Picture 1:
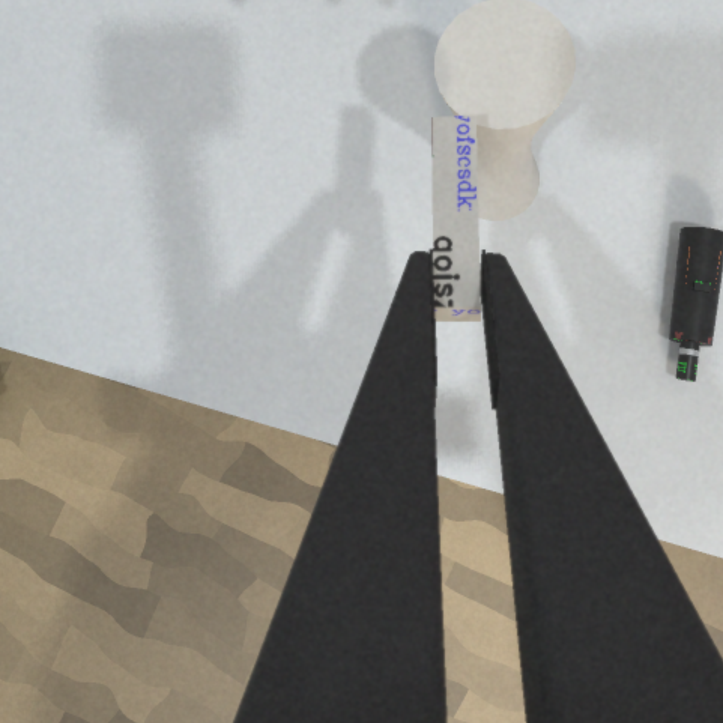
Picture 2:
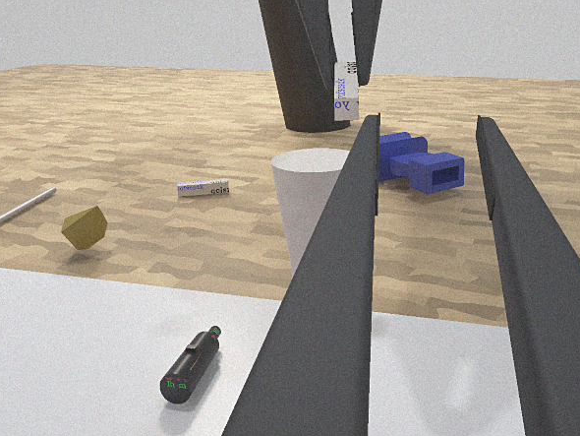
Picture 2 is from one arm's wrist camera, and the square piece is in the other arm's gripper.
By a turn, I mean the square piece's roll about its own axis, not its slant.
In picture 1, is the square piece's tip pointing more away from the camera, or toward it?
away

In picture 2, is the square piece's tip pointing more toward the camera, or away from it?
toward

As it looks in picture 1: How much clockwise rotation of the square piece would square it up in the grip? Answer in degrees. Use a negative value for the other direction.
5

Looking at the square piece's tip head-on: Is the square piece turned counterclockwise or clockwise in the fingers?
clockwise
